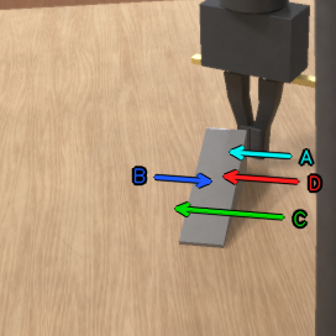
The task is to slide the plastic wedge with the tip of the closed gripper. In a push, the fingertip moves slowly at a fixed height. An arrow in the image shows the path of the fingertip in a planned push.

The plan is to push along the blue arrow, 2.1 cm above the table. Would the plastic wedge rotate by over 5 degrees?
Yes
